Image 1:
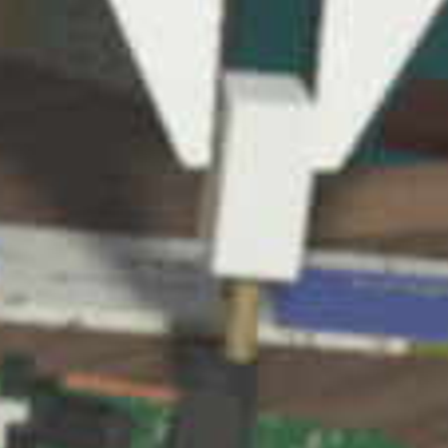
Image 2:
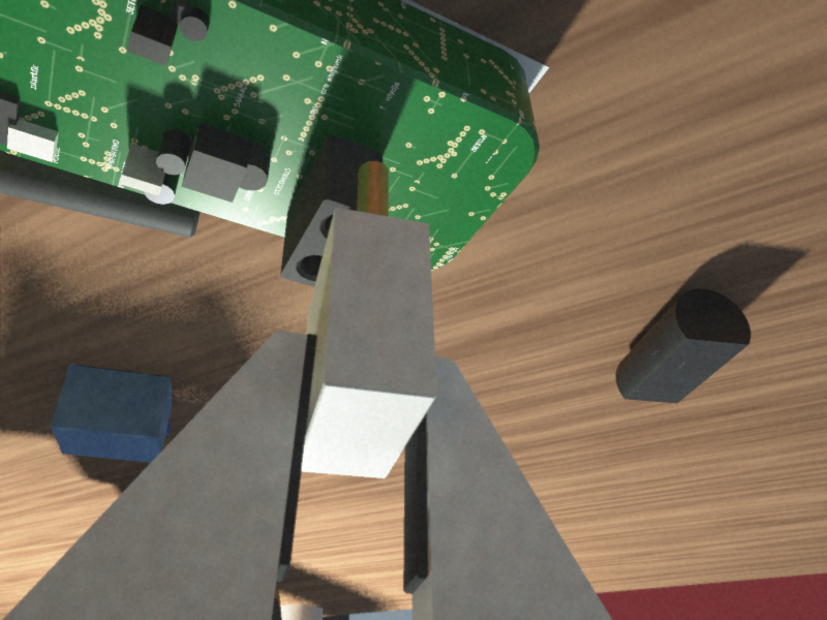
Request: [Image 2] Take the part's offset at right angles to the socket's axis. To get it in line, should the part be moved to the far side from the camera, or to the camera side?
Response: To the far side from the camera, 13.1 mm.
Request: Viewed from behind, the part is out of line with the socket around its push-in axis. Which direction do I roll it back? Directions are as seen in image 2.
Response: Clockwise
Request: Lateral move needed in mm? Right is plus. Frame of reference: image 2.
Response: -5.8 mm
